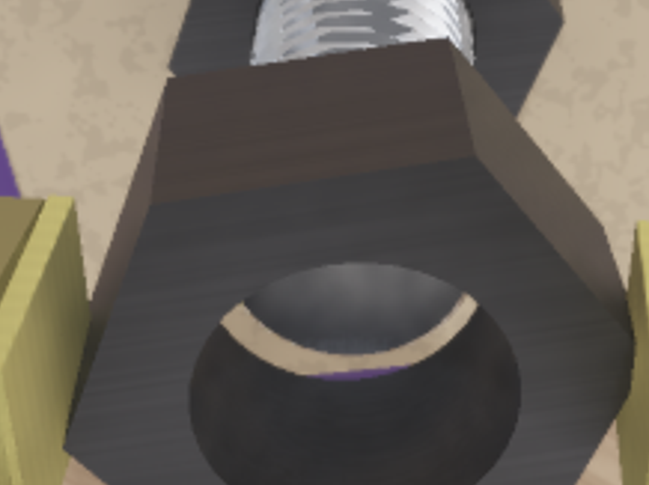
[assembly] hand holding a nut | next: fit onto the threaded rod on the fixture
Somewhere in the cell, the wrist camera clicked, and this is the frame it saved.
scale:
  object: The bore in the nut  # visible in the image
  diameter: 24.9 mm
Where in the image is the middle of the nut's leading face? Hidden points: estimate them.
(346, 262)
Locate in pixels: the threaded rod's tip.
(348, 252)
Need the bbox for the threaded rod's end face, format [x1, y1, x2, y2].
[222, 140, 473, 355]
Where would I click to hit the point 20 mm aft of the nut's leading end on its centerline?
(356, 401)
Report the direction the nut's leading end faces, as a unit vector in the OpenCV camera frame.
[-0.09, -0.58, 0.81]
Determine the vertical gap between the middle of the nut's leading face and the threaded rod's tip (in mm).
1.9 mm
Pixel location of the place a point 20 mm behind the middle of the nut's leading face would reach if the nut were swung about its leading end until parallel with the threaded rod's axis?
(335, 402)
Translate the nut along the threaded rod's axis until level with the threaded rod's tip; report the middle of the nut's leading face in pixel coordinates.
(347, 250)
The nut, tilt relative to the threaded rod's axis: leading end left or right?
Left
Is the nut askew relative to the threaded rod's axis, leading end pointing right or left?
Left
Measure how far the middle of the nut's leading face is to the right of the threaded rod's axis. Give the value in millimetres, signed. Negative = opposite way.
-0.1
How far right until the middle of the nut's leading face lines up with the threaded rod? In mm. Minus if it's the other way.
+0.1
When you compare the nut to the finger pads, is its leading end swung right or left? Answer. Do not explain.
Left
